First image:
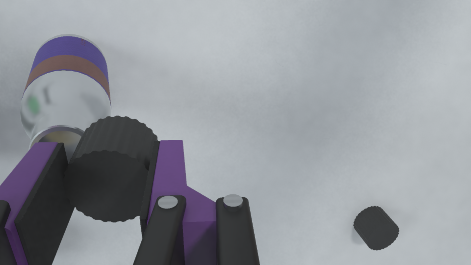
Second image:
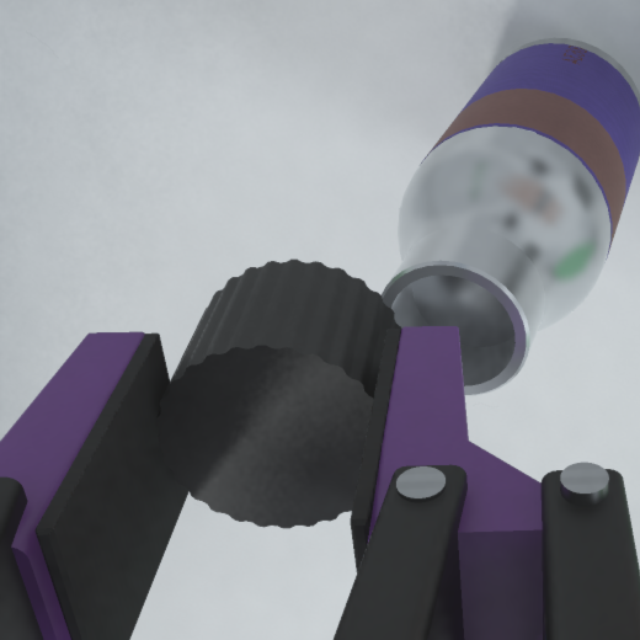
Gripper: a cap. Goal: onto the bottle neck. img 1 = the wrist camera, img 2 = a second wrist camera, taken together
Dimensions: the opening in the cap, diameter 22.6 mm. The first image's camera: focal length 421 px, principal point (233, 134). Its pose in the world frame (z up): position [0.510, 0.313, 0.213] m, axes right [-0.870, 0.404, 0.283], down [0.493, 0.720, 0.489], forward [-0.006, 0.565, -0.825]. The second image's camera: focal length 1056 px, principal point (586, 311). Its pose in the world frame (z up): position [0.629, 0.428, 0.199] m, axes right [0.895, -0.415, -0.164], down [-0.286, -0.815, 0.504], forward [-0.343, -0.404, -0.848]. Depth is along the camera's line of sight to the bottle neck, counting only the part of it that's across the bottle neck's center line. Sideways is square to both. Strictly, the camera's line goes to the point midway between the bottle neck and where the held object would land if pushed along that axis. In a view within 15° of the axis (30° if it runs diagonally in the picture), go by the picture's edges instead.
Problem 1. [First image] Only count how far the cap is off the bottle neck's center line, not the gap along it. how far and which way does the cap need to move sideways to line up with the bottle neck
19 mm left
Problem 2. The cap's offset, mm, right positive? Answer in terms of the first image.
19 mm
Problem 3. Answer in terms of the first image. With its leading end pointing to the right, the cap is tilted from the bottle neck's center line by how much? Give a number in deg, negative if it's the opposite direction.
+13
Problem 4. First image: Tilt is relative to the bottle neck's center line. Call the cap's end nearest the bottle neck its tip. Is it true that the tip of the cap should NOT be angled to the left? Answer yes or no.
no
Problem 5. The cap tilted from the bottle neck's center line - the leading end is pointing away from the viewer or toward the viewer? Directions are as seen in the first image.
Toward
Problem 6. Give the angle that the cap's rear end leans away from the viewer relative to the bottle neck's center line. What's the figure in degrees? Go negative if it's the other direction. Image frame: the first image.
+2
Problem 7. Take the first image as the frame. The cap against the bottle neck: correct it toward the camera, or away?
away
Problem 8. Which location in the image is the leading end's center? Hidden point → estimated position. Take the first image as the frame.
(121, 150)
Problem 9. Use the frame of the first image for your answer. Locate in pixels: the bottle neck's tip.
(63, 153)
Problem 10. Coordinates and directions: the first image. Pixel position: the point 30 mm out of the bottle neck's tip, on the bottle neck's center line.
(57, 209)
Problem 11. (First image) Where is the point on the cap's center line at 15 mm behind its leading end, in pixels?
(113, 177)
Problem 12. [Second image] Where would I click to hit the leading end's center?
(304, 348)
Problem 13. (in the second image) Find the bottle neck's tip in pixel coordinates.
(451, 332)
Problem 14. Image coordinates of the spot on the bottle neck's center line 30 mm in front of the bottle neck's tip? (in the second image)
(379, 471)
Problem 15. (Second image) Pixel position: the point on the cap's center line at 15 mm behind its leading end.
(283, 414)
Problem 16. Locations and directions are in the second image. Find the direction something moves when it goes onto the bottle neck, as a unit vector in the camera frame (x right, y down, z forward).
[0.16, -0.50, 0.85]
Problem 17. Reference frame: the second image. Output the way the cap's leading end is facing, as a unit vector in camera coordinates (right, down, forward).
[-0.06, -0.51, 0.86]
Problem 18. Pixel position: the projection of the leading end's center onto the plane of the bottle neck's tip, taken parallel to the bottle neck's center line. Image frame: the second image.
(319, 326)
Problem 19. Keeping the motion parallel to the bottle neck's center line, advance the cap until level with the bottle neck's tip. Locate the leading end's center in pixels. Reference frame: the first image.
(120, 142)
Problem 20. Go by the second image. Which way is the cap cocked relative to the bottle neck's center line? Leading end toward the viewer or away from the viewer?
Away
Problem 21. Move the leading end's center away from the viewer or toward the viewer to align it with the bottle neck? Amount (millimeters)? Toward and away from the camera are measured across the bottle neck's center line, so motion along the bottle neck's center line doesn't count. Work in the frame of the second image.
11 mm toward
